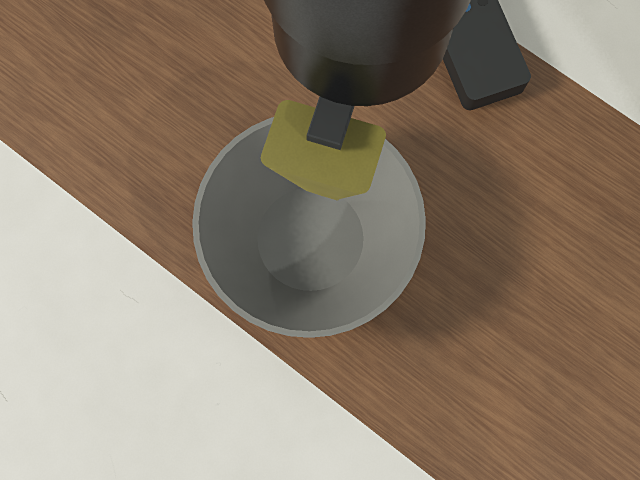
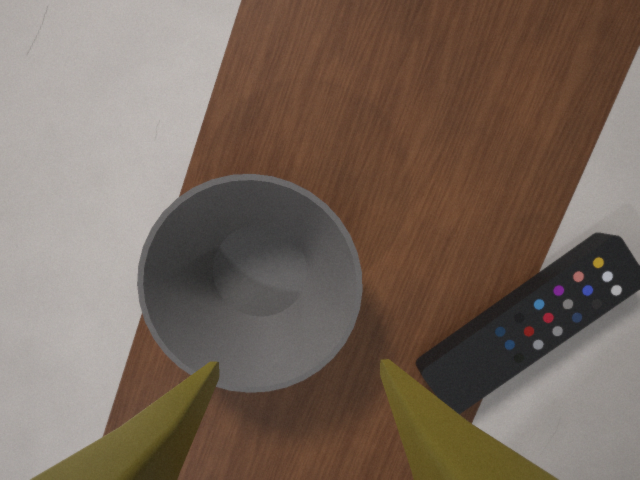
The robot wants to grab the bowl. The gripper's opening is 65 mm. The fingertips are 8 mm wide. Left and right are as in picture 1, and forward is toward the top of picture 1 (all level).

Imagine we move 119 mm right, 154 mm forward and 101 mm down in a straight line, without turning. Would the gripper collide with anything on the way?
No.
